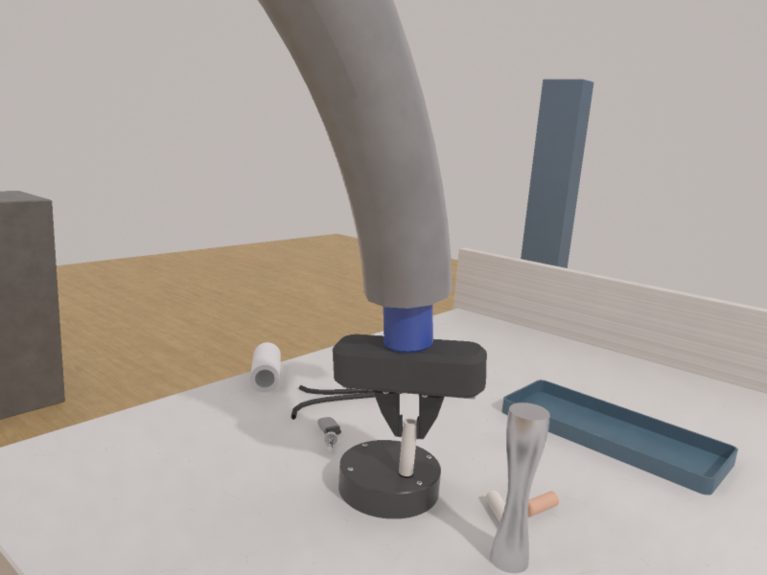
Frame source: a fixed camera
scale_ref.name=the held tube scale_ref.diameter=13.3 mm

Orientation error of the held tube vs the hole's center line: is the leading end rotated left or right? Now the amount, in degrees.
1° left

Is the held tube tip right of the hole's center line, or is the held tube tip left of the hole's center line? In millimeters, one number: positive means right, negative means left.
-0.3

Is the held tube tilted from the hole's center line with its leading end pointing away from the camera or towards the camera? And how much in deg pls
0°
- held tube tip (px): (405, 472)
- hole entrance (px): (406, 473)
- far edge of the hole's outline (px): (406, 469)
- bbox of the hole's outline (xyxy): [398, 469, 413, 478]
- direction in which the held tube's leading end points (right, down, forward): [-0.08, 0.97, 0.24]
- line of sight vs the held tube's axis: 60°
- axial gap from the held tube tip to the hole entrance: 1.5 mm
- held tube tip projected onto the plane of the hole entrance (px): (405, 473)
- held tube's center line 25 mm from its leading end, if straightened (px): (407, 447)
